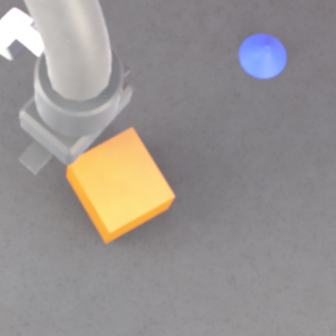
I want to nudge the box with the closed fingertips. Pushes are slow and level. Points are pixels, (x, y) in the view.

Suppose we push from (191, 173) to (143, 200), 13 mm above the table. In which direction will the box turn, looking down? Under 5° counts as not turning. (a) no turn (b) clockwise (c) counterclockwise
b
